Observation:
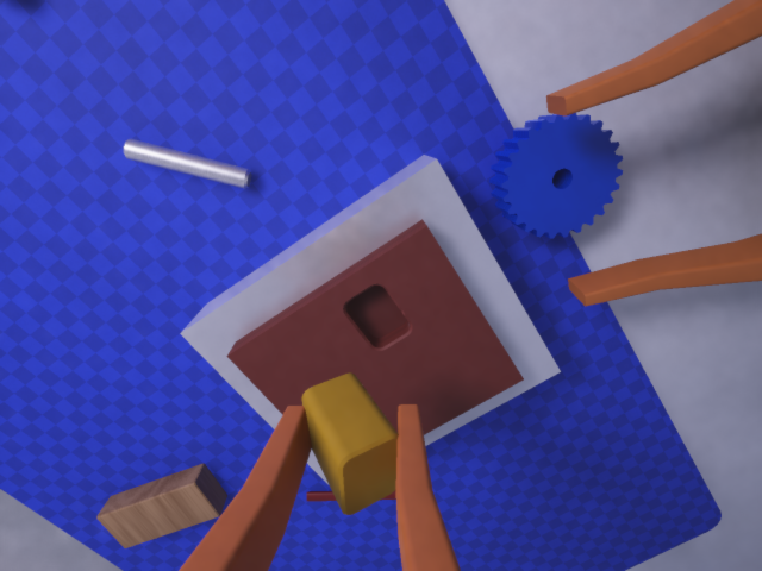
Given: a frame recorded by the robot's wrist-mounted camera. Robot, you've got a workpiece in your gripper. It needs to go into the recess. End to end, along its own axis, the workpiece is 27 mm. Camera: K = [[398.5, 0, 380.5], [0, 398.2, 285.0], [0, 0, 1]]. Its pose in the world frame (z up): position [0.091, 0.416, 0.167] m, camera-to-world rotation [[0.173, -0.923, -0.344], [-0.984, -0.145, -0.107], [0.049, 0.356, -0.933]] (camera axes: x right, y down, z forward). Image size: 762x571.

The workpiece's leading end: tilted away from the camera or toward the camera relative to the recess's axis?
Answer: Toward
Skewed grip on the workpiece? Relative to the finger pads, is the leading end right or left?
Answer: Left
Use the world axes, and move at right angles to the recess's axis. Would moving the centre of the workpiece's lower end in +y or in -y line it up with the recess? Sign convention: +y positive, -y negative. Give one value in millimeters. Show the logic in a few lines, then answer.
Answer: Move right ≈ 16.2 mm, along [0.14, -0.99, 0.00]
Move away from the camera ≈ -9.6 mm, along [-0.99, -0.14, 0.00]
y: 16.2 × -0.99 + -9.6 × -0.14 = -14.7 mm
Final answer: -14.7
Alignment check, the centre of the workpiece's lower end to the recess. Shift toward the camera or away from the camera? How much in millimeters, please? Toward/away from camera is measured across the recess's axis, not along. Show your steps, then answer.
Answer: Leading end at [331, 408], recess at [378, 318]
Gap along the axis ≈ 43.7 mm
Pushed straight in, it lands at [338, 339]
Its miss has a component of 21.0 px away from the camera
Scale that way ≈ 2.2 px/mm
Offset = 21.0 / 2.2 = 9.5 mm
Final answer: Toward, 9.5 mm
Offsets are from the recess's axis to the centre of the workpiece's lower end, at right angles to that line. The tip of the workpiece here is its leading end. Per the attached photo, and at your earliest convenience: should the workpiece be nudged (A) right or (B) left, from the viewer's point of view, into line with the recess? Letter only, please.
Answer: A
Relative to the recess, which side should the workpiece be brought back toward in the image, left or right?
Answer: Right
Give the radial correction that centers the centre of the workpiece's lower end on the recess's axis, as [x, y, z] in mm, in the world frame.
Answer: [11.8, -14.6, 0.0]
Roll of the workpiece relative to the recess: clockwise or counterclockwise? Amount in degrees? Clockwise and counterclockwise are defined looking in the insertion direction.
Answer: Clockwise, 31°
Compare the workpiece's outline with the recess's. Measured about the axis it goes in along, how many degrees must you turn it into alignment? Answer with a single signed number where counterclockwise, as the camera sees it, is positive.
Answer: +31 degrees
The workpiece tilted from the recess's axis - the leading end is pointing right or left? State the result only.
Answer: Left
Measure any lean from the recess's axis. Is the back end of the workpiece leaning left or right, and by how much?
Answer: Right, 27°
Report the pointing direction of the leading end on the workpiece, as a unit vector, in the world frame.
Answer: [0.06, 0.47, -0.88]
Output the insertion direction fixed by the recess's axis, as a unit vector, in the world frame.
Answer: [0.00, 0.00, -1.00]
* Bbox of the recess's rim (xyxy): [341, 282, 413, 352]
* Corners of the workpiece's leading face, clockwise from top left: [302, 390], [352, 371], [355, 423], [310, 443]
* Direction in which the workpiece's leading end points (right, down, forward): [-0.49, -0.44, 0.75]
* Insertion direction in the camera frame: [-0.05, -0.36, 0.93]
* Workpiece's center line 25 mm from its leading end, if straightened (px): [324, 472]
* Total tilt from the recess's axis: 28°
